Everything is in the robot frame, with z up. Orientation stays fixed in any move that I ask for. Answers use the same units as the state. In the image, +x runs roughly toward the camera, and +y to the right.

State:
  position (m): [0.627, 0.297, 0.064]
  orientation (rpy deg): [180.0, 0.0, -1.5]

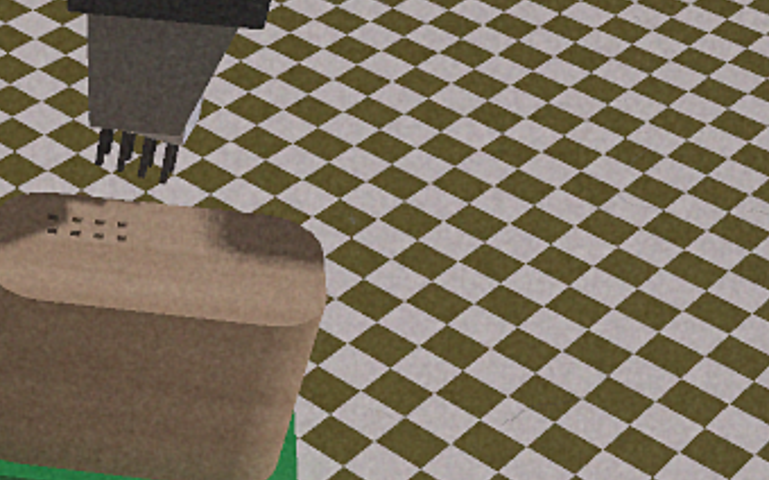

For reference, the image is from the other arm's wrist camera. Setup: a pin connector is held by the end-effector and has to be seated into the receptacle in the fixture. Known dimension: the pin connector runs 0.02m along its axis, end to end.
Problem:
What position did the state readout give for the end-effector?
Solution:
[0.627, 0.297, 0.064]
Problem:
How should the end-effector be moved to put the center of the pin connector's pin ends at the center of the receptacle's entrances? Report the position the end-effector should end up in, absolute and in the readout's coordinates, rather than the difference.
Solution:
[0.638, 0.290, 0.060]
